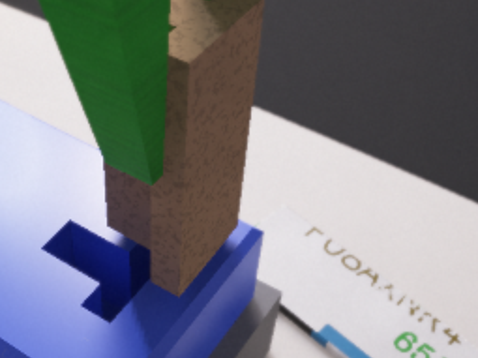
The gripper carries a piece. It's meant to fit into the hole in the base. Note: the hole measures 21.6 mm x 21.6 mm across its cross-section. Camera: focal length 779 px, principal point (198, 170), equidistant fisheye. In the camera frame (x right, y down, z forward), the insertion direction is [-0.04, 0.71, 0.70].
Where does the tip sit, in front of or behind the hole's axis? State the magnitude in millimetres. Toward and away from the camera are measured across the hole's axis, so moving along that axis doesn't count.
Behind, 2.8 mm

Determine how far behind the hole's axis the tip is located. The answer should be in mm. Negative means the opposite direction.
2.8

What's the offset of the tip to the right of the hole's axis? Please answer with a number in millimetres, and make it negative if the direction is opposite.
12.6

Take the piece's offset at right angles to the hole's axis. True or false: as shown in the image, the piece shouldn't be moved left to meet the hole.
False
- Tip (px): (163, 236)
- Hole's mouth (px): (98, 258)
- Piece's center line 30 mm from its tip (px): (165, 117)
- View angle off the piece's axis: 40°
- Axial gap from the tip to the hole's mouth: 2.7 mm
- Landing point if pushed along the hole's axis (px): (163, 245)
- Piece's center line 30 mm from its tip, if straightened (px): (165, 117)
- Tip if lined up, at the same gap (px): (97, 249)
